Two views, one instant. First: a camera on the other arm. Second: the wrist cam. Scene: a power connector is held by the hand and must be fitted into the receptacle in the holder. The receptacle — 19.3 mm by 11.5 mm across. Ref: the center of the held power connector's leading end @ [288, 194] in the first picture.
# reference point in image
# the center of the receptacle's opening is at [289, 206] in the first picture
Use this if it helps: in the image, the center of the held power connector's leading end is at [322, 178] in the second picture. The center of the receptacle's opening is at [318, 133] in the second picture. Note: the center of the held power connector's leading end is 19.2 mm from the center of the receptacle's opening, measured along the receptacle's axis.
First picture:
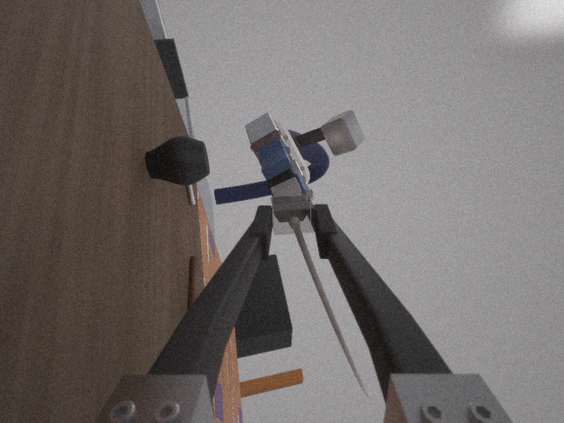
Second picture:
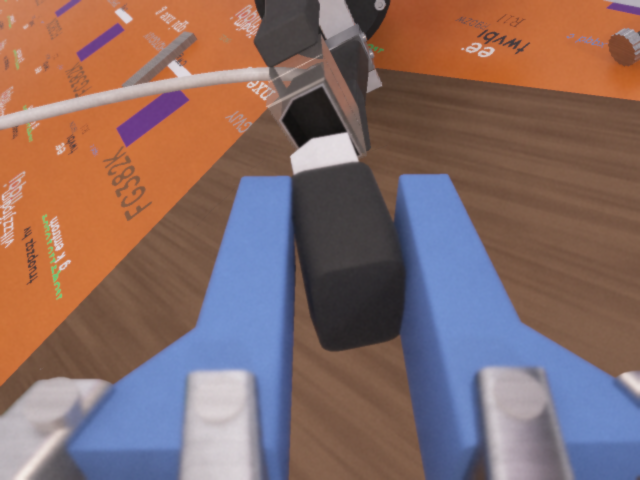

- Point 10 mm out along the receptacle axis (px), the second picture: [320, 158]
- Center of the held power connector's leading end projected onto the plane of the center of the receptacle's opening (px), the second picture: [318, 126]
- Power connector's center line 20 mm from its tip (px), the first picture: [283, 183]
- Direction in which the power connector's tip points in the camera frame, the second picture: [-0.17, -0.69, 0.71]
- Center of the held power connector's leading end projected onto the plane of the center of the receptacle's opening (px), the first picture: [291, 204]
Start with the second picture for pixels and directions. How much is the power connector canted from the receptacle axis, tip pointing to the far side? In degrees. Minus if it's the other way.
-1
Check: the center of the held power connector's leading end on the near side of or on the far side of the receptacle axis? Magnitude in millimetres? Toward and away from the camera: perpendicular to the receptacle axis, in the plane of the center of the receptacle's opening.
1.8 mm to the near side
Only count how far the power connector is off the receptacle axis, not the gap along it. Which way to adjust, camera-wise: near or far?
Far.
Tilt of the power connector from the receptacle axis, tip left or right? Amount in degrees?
8° left
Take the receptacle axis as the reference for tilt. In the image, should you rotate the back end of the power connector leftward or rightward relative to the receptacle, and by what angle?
Leftward, 8°
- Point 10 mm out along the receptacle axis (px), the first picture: [287, 200]
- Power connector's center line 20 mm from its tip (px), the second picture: [343, 251]
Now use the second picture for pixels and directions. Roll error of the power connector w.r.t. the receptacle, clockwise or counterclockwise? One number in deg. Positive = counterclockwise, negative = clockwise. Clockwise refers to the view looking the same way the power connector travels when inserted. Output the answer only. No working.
-21
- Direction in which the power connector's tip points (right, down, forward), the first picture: [0.16, 0.46, -0.87]
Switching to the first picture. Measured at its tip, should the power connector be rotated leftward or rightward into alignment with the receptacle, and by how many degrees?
Leftward, 2°
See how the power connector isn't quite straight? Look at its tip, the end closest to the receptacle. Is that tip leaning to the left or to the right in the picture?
Right
